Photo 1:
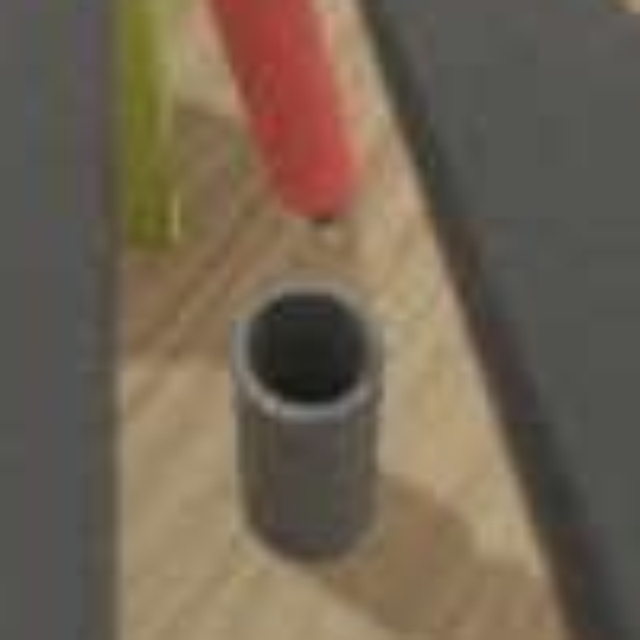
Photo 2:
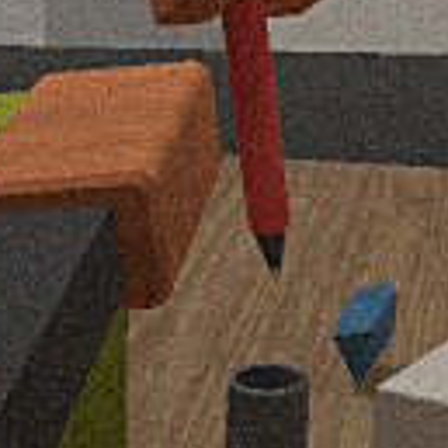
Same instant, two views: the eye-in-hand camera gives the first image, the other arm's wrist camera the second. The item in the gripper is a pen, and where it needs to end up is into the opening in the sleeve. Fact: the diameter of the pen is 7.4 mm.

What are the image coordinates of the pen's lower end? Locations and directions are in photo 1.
(330, 233)
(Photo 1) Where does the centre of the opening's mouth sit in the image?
(307, 347)
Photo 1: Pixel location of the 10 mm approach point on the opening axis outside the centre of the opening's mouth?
(307, 296)
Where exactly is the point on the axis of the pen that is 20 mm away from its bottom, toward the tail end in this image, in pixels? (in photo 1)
(293, 108)
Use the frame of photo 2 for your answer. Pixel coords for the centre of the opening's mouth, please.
(268, 377)
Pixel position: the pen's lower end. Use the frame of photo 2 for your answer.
(276, 279)
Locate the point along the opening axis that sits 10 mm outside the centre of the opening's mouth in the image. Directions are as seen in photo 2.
(270, 323)
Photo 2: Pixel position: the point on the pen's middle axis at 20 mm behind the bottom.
(263, 172)
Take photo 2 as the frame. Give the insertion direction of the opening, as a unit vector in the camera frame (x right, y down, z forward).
[-0.05, 0.97, 0.22]
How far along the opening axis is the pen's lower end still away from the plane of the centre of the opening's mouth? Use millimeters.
17.0 mm
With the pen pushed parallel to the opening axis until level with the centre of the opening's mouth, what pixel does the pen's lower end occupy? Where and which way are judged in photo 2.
(273, 371)
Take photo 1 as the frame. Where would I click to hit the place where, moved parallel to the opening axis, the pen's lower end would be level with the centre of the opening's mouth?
(329, 324)
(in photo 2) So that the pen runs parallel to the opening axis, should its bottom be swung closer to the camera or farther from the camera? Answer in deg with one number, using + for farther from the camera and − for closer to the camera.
-4
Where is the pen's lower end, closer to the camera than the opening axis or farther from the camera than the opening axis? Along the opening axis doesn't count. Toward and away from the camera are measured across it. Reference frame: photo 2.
farther
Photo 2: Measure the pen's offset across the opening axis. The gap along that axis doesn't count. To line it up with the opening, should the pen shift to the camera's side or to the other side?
the camera's side
